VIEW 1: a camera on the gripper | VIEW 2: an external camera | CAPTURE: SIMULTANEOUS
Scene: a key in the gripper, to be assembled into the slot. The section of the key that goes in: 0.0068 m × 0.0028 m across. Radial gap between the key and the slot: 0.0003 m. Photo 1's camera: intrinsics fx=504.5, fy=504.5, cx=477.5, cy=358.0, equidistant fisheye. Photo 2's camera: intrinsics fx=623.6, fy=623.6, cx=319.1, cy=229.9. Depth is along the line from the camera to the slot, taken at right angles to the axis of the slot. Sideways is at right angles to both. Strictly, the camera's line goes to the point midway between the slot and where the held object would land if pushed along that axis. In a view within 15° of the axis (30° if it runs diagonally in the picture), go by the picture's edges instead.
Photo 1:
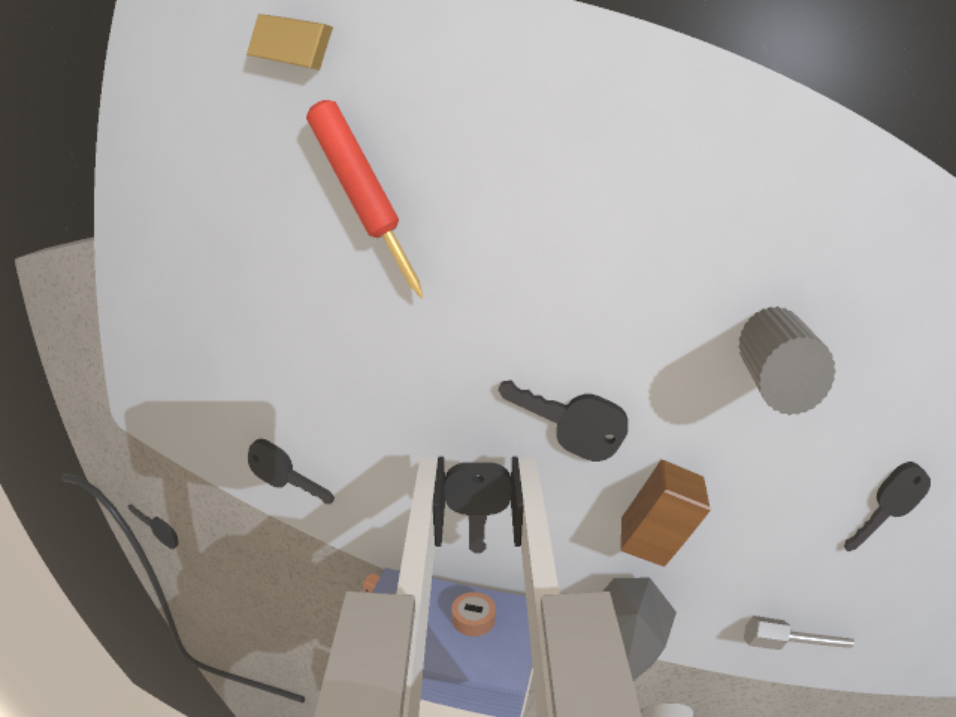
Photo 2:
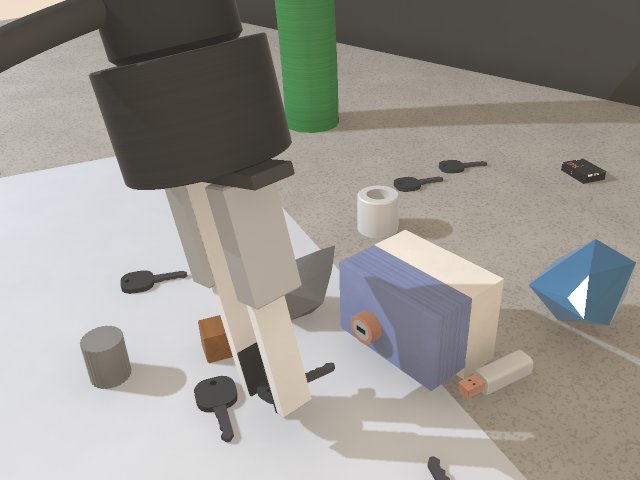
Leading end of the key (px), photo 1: [477, 551]
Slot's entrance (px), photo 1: [473, 608]
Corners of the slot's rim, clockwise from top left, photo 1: [466, 603], [483, 607], [481, 613], [463, 609]
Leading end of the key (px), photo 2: [333, 365]
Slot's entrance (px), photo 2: [360, 330]
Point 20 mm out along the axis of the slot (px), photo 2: [334, 345]
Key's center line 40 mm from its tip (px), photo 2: [274, 391]
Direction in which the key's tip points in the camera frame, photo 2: [0.79, -0.22, 0.57]
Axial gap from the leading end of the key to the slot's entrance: 22.1 mm
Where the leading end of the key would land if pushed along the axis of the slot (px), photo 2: [362, 347]
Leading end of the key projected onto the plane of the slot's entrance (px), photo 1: [477, 586]
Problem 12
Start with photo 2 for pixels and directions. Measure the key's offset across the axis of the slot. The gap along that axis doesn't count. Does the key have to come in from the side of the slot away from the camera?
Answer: Yes
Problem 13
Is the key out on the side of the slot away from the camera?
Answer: Yes
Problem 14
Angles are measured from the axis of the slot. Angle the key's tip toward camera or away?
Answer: toward
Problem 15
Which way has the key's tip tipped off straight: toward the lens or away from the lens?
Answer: Away from the lens, by 4°.
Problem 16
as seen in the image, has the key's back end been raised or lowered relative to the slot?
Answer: it's been raised.
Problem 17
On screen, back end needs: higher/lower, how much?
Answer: Lower, 6°
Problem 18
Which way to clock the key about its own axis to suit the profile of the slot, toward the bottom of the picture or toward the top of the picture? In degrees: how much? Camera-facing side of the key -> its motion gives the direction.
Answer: Down, 14°
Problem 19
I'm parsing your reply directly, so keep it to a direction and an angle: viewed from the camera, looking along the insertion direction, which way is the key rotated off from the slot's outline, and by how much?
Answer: counterclockwise 14°
